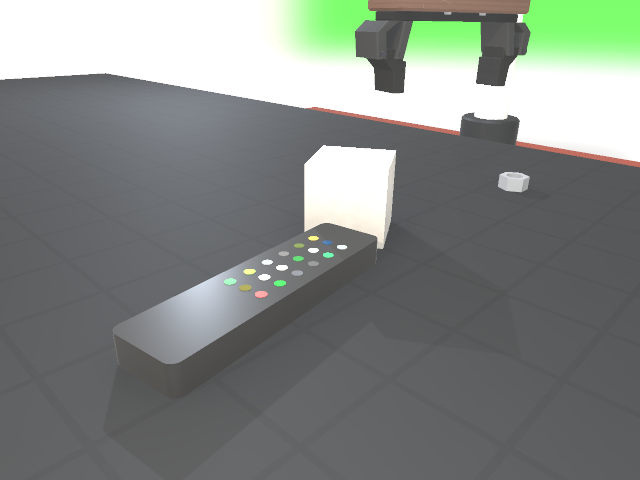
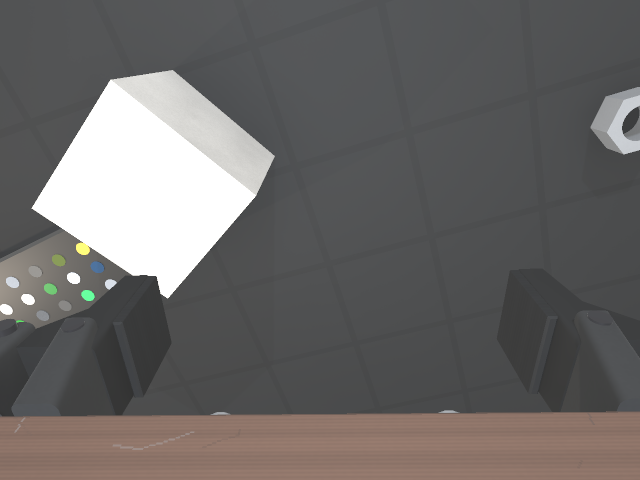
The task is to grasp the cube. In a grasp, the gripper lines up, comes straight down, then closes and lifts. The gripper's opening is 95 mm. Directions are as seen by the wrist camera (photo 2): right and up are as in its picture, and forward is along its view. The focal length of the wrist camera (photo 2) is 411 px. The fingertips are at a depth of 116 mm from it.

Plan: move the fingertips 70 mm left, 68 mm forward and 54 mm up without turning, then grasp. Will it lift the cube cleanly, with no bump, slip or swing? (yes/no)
yes
